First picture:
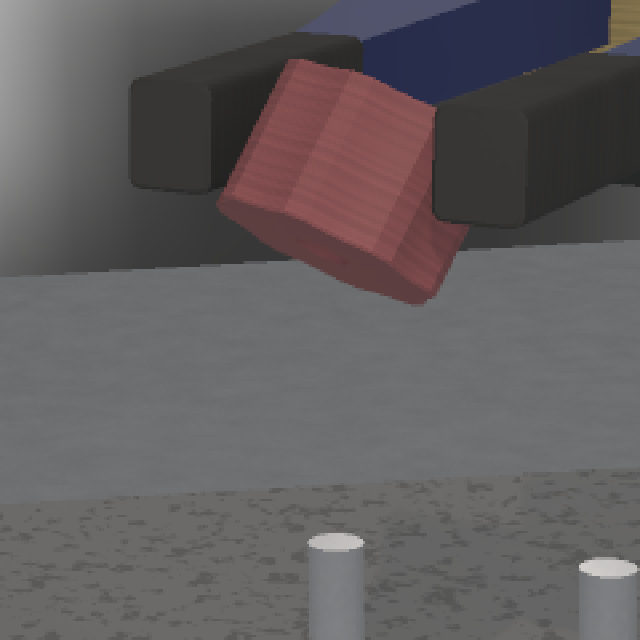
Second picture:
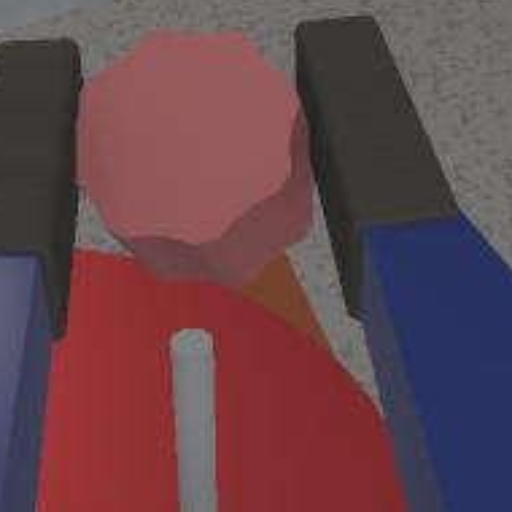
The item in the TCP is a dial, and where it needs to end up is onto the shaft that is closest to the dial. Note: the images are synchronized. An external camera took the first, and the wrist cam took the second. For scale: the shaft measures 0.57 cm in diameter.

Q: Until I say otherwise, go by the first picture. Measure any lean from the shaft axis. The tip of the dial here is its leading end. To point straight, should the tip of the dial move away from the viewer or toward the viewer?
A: away
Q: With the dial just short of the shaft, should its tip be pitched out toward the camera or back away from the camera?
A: Back away from the camera
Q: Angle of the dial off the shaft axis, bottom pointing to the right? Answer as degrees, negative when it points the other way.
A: -26.3
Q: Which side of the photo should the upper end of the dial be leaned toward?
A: The left.
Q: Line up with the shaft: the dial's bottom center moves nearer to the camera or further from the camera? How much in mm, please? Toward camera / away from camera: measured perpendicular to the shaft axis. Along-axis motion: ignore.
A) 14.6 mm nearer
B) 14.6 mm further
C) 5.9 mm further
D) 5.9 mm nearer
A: D
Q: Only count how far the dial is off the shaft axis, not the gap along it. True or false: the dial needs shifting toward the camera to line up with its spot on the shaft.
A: True
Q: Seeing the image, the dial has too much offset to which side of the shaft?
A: The left
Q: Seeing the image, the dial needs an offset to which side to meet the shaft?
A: The right
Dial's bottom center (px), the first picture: (322,252)
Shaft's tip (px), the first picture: (336,542)
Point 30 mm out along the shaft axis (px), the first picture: (331,261)
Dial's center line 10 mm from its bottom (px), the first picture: (364,166)
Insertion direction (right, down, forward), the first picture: [0.06, 0.97, 0.23]
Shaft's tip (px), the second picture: (192,342)
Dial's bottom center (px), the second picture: (215,186)
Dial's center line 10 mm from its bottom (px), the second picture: (194,153)
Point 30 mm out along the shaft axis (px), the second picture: (184,162)
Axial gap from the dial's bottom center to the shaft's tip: 29.6 mm
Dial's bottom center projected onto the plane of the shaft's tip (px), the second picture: (219,365)
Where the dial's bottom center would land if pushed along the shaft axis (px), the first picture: (326,524)
